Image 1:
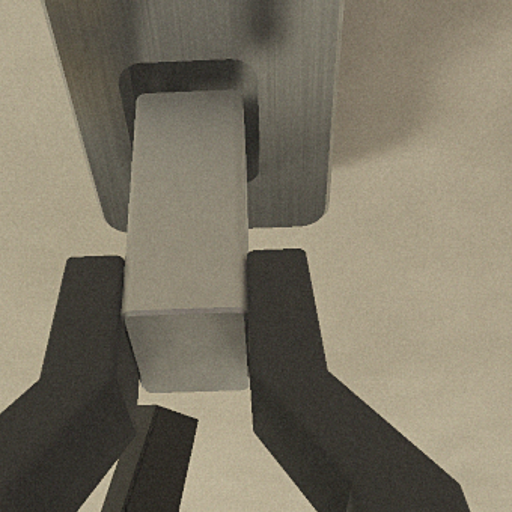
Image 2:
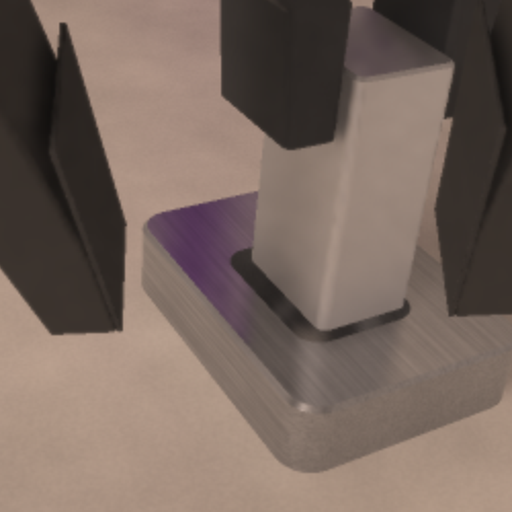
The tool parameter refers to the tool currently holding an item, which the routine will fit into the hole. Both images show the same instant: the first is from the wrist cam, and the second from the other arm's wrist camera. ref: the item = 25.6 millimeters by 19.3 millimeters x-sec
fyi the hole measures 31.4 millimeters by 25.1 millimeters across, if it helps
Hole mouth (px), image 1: [193, 128]
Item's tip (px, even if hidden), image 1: [195, 142]
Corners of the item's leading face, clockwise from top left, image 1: [138, 94], [239, 89], [244, 184], [156, 187]
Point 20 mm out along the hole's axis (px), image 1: [191, 208]
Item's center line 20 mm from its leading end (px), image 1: [193, 222]
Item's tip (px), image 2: [325, 282]
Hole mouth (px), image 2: [318, 283]
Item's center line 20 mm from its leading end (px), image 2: [340, 190]
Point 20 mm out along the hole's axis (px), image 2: [331, 191]
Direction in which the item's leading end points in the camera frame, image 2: [-0.08, 0.81, 0.59]
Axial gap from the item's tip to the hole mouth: 0.14 cm
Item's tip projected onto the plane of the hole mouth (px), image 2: [324, 288]
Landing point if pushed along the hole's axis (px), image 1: [195, 136]
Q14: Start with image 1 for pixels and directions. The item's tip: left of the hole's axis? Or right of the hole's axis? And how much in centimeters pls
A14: 0.03 cm right
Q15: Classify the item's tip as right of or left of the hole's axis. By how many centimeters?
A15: 0.03 cm right
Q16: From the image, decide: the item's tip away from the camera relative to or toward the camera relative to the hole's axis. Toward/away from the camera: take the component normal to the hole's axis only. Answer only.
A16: Away
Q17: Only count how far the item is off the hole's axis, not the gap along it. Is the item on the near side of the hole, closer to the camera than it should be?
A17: No
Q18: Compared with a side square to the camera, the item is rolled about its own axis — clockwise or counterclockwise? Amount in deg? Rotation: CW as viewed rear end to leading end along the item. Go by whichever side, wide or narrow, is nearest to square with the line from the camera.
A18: 6° counterclockwise
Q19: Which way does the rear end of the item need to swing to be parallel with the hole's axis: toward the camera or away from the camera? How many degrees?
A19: 0°
